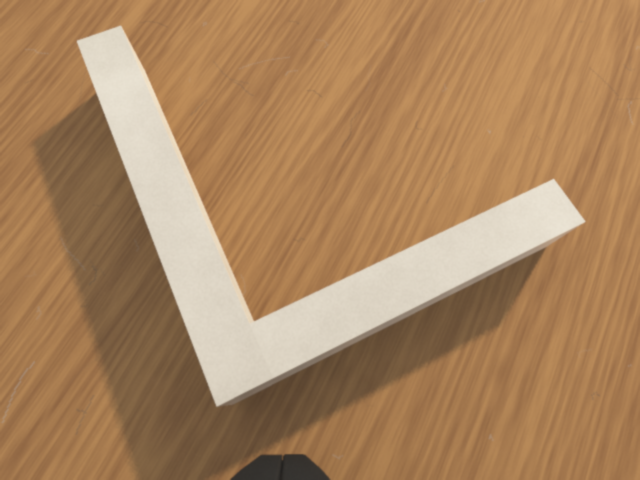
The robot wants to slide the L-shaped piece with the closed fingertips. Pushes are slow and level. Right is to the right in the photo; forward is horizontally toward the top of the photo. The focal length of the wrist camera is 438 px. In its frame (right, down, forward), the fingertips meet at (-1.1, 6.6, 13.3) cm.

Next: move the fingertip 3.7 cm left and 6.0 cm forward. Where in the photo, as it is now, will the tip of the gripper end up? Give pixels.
(180, 268)

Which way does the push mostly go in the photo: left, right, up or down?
up

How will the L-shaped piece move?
It slides, and turns clockwise by about 25° (seen from above).
